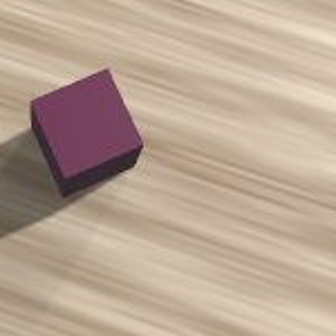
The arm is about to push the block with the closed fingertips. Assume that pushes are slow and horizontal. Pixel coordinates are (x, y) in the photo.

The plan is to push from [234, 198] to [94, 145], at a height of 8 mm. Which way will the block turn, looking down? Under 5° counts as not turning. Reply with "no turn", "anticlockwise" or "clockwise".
no turn

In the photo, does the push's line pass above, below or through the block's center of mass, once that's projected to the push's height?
Through it

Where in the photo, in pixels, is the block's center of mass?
[84, 135]

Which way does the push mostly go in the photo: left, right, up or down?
left
